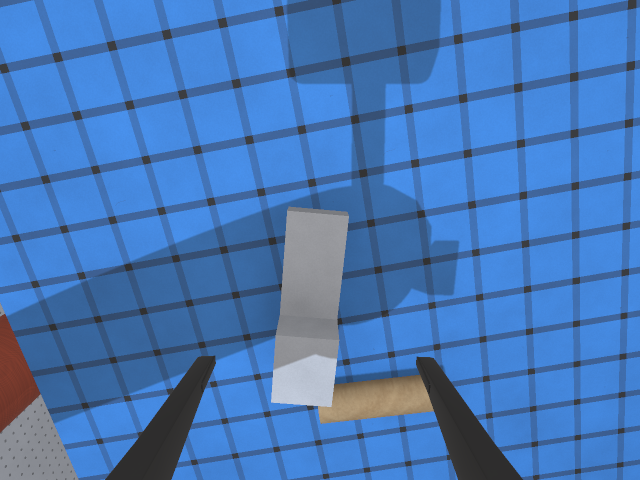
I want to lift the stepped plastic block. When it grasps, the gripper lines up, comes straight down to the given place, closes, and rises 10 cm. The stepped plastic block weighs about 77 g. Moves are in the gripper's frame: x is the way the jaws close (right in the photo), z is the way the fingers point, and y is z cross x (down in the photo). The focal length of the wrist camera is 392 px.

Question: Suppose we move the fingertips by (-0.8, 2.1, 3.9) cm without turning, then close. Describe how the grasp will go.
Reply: The fingers miss it, and close on air.

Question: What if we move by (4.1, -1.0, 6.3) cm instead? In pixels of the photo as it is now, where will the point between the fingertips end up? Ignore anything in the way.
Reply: (385, 284)

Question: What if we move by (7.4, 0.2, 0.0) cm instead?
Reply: (482, 364)
